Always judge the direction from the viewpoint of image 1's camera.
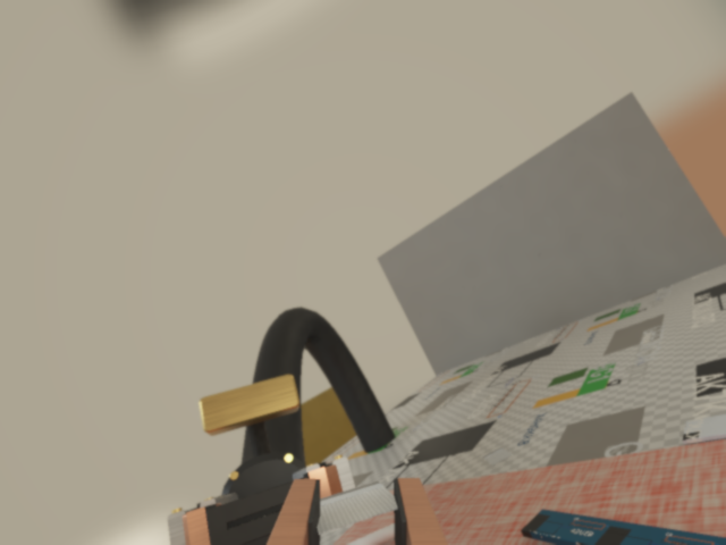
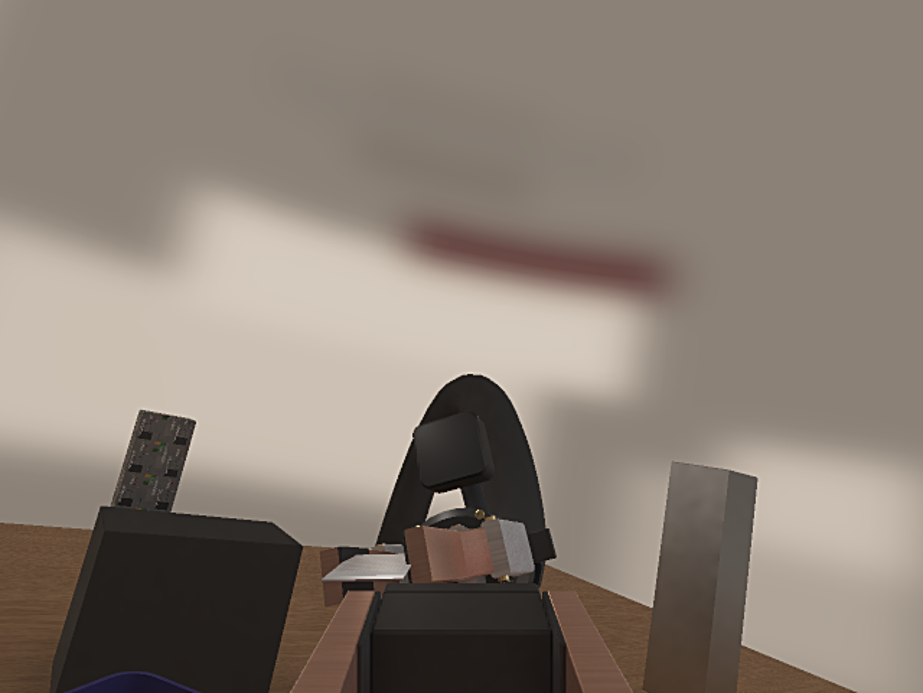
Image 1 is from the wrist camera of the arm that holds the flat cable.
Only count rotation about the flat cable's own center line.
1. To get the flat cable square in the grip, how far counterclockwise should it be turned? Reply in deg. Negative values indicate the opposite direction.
-14
